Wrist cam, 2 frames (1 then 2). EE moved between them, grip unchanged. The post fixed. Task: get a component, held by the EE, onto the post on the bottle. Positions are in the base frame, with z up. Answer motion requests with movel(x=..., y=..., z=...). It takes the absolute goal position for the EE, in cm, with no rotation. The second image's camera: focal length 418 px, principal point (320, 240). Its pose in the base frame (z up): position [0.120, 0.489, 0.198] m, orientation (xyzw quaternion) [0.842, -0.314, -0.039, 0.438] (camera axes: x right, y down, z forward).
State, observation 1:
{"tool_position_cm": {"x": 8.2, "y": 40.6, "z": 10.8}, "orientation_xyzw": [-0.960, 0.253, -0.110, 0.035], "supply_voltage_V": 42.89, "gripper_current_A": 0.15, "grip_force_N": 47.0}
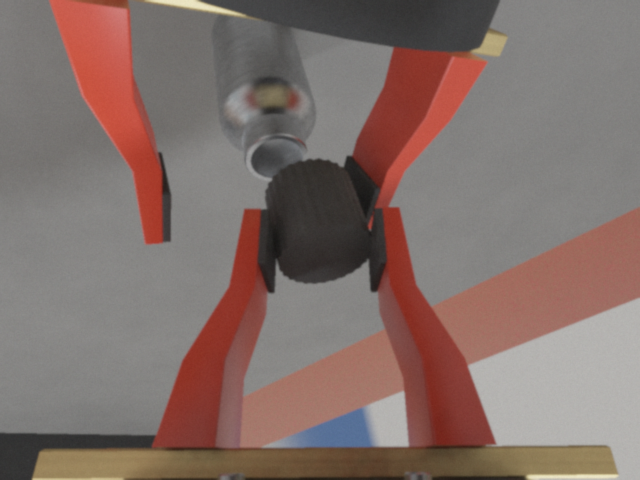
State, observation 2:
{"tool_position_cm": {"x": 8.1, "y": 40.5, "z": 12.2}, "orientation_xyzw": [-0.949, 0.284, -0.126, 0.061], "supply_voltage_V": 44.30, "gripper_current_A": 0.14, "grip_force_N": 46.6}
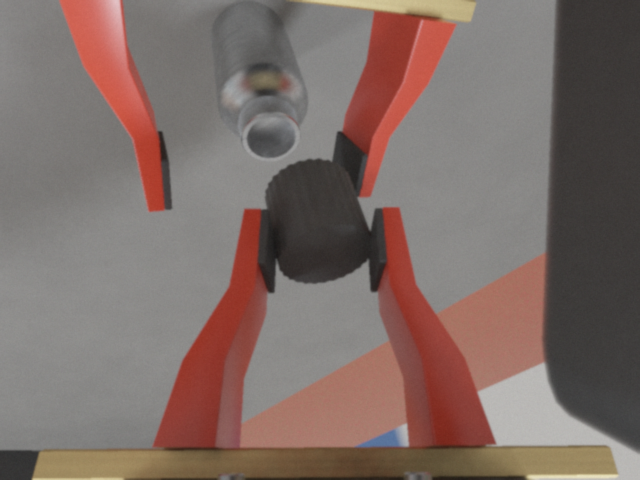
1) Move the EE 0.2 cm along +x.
movel(x=8.3, y=40.5, z=12.2)

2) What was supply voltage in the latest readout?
44.30 V

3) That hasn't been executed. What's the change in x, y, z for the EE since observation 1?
{"x": -0.1, "y": -0.1, "z": 1.4}
